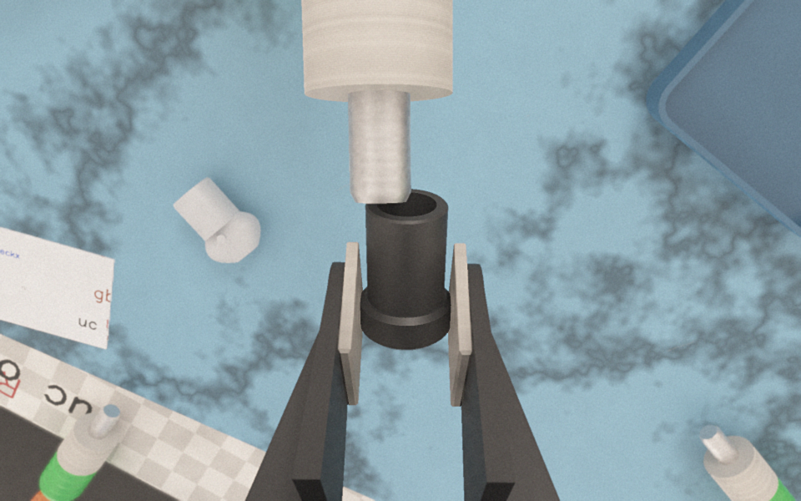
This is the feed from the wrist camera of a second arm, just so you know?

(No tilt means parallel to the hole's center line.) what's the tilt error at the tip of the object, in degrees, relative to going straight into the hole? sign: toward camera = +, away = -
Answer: +21°
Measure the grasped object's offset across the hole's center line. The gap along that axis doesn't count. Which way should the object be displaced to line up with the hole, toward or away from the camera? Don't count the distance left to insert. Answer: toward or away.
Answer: away
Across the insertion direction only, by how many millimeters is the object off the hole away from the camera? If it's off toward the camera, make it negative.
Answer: -3.2 mm
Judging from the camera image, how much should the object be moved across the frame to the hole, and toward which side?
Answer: 4.5 mm toward the right
